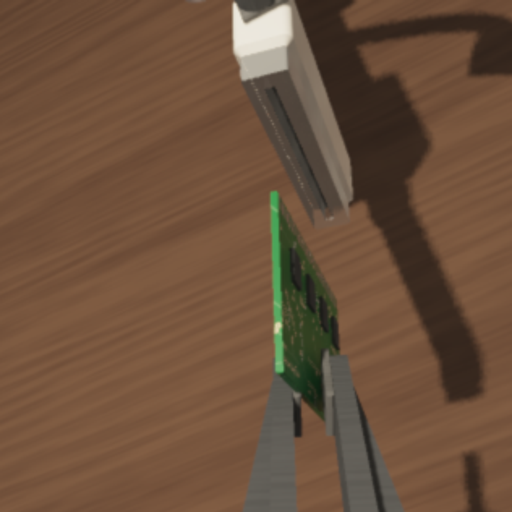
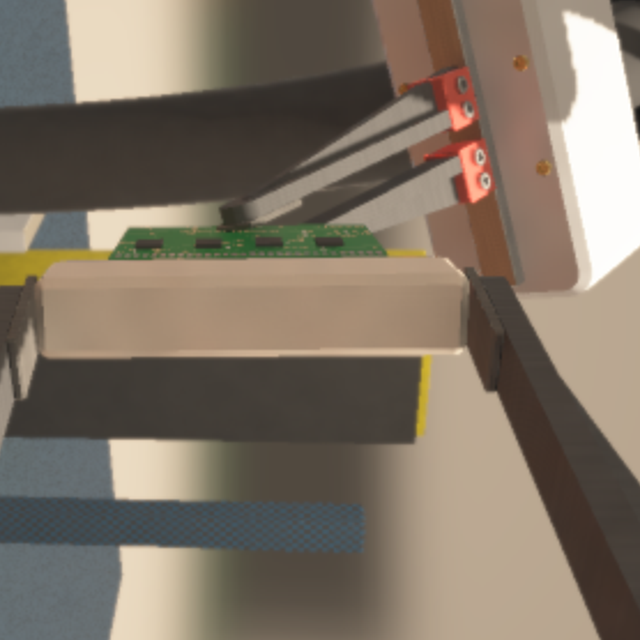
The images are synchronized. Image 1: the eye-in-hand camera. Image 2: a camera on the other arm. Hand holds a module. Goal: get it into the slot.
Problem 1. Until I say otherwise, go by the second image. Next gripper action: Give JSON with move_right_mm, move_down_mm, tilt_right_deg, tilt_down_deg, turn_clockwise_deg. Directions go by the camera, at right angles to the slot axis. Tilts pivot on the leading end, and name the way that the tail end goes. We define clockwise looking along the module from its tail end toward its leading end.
{"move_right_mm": -0.3, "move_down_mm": 0.0, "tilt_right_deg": 0, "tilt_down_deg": 0, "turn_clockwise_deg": 0}
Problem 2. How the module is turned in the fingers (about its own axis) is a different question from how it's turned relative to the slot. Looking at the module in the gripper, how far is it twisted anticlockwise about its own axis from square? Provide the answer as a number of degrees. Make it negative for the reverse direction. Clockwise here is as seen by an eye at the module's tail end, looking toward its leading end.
+15
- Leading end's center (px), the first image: x=308, y=253
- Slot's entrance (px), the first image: x=303, y=163
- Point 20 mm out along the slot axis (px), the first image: x=307, y=227
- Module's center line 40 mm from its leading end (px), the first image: x=315, y=398
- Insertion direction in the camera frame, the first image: [-0.03, -0.95, 0.30]
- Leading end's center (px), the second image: x=247, y=259
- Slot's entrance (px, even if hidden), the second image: x=248, y=287
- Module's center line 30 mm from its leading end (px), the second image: x=246, y=236
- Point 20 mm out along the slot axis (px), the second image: x=246, y=266
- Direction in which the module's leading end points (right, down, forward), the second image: [-0.04, 0.23, -0.97]
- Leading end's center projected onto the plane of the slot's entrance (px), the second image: x=249, y=287
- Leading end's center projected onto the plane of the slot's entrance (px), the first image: x=303, y=162
